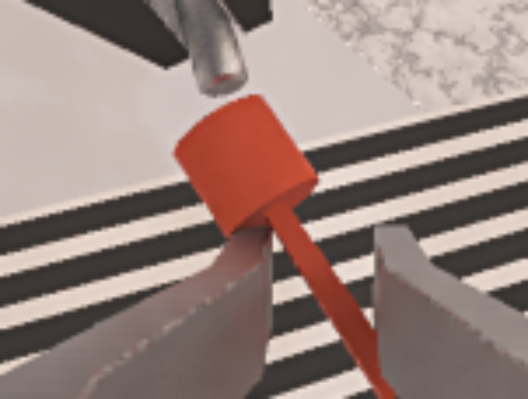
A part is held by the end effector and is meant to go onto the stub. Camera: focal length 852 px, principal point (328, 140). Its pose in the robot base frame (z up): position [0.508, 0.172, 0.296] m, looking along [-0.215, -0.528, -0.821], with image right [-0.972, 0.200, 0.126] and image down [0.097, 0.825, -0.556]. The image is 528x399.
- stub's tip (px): (225, 88)
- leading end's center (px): (219, 126)
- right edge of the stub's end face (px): (245, 82)
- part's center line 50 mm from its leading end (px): (357, 335)
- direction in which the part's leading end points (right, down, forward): [-0.56, -0.80, 0.21]
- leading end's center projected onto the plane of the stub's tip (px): (208, 90)
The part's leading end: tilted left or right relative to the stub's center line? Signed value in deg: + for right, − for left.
-16
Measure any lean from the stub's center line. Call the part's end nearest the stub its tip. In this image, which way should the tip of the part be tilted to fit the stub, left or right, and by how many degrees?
Right, 16 degrees
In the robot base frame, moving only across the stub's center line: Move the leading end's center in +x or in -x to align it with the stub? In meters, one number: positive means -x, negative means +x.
0.004
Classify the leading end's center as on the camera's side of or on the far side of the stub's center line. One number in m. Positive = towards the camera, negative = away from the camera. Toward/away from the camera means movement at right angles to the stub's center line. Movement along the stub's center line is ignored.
0.002
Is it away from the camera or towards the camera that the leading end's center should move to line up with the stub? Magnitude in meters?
away, 0.002 m
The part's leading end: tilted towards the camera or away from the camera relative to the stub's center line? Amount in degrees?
0°
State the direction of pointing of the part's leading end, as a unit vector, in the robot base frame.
[0.42, -0.88, 0.20]
